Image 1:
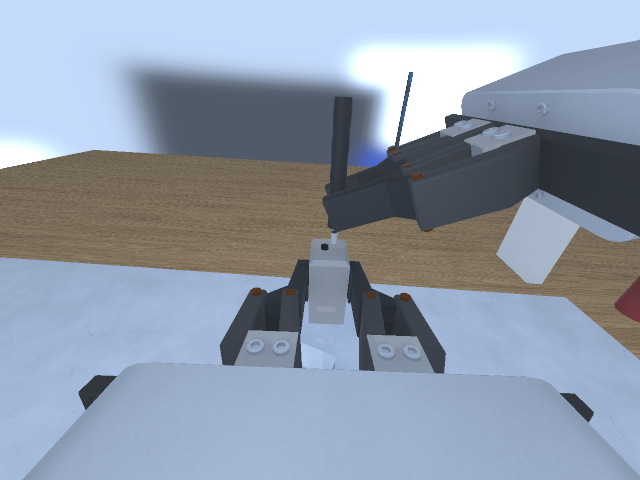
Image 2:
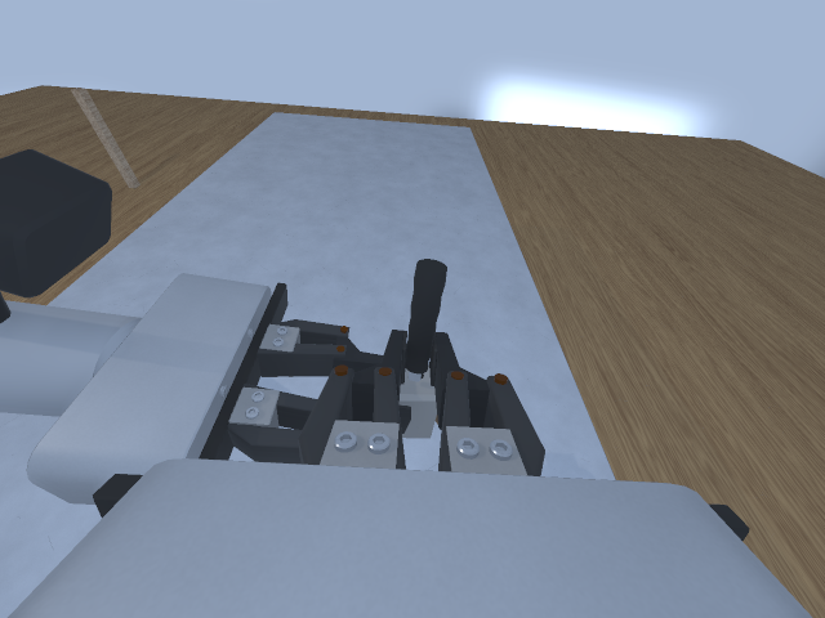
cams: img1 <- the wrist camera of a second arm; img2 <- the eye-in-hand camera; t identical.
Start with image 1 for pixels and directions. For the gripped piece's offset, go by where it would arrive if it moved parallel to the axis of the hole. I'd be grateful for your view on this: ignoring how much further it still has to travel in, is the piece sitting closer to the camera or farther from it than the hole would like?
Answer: closer
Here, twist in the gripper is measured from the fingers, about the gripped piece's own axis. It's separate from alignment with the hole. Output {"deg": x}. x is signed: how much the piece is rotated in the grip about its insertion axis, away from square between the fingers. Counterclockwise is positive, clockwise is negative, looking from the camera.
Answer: {"deg": -11}
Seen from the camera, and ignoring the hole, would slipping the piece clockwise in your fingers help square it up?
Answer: No
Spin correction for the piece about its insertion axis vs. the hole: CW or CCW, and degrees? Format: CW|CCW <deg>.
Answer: CCW 14
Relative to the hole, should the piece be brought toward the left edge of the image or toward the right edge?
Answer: It should be brought toward the left edge.
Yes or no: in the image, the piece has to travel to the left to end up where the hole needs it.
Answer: Yes
